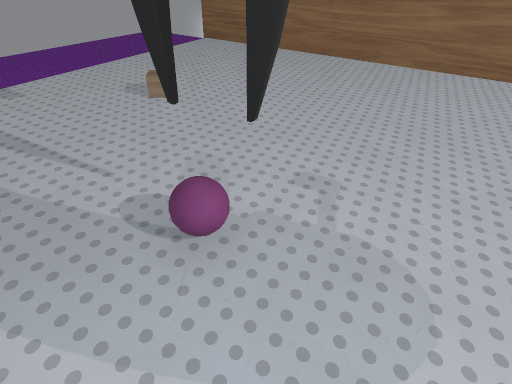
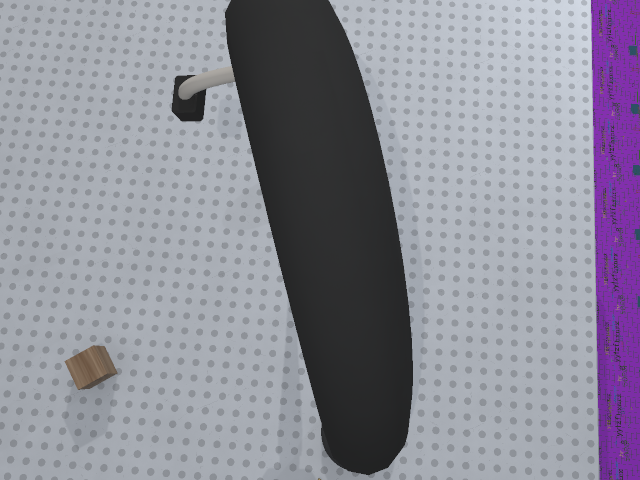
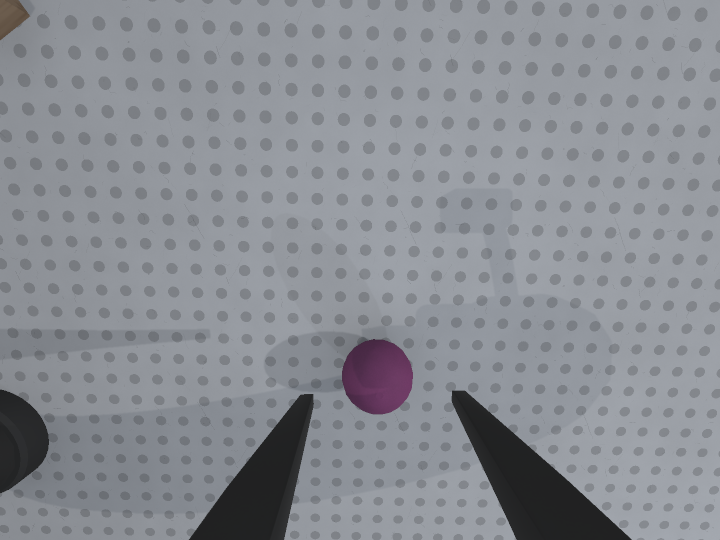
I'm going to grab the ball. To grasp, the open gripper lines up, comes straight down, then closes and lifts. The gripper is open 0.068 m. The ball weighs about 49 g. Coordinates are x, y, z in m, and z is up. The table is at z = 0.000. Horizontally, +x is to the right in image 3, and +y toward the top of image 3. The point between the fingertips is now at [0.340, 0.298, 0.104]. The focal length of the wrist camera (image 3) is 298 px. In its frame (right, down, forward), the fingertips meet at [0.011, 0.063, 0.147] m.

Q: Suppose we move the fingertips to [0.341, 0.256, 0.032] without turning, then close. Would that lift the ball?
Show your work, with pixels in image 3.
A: Open fingertips: [330, 393] and [420, 391]
Their height above the table: 0.032 m
Way in: clear.
The fingers overlap it by 0.021 m from their tips.
Width at the pads: 0.048 m
Once gripped, the pads press on it about 20° from head-on.
Weight: about 49 g
Center of mass: [377, 375], 0.011 m horizontally from the middle of where it's gripped
The pads can hold that.
Answer: Yes.

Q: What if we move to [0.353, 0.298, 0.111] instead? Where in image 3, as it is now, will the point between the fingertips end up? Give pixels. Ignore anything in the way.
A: [410, 407]

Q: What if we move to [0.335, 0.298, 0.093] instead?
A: [372, 385]

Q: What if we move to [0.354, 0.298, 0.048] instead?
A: [396, 349]

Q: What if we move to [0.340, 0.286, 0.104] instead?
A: [382, 419]

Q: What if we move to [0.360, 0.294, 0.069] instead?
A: [410, 370]

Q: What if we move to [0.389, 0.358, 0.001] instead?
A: [433, 253]

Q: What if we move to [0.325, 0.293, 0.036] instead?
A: [353, 347]
